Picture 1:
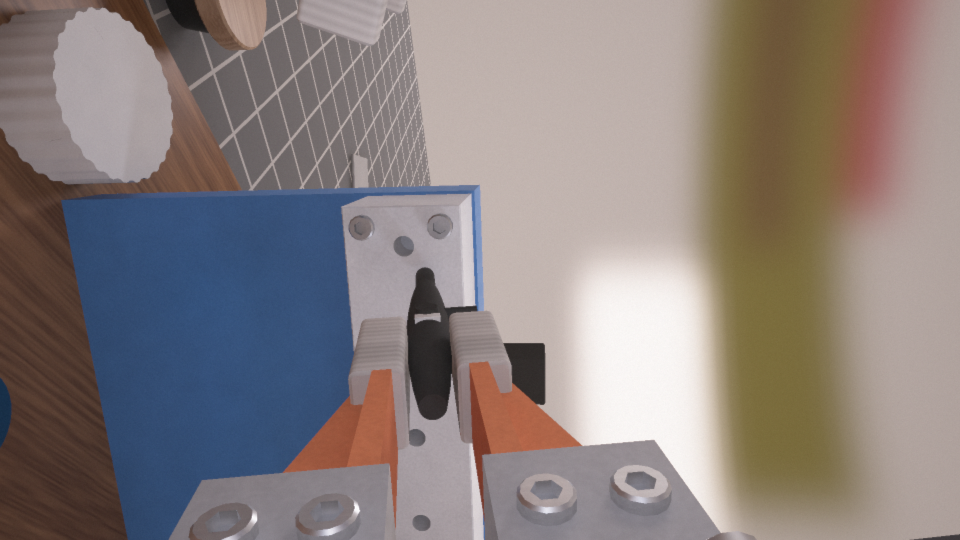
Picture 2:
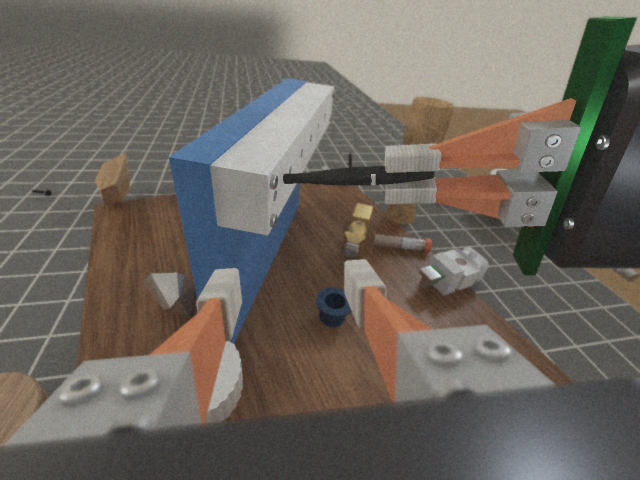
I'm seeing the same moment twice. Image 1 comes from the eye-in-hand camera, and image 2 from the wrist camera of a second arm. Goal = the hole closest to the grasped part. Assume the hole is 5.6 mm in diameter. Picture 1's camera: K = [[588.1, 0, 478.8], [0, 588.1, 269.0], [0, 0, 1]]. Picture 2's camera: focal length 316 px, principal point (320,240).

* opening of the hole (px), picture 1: (403,246)
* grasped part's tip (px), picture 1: (425,275)
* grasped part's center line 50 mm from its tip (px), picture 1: (429,353)
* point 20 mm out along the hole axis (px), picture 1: (384,262)
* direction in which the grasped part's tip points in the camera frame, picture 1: [-0.11, -0.27, 0.96]
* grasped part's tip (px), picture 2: (284,178)
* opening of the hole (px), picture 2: (275,195)
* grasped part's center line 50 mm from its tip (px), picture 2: (388,175)
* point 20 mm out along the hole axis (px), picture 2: (315,202)
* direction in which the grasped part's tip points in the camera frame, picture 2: [-0.99, 0.00, 0.17]
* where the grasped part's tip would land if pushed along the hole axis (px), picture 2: (279,178)
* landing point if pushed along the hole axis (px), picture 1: (426,273)
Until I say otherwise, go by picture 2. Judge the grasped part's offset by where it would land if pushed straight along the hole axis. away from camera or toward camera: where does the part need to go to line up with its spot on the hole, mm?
toward camera, 4 mm
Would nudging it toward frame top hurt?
Yes
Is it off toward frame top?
Yes
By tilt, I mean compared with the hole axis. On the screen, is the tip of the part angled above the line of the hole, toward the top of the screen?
No
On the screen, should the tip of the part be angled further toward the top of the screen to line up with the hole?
Yes
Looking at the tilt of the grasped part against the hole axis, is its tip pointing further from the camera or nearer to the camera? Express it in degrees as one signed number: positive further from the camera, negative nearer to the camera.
3.2
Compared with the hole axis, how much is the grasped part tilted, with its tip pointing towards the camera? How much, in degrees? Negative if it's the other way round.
-3.2
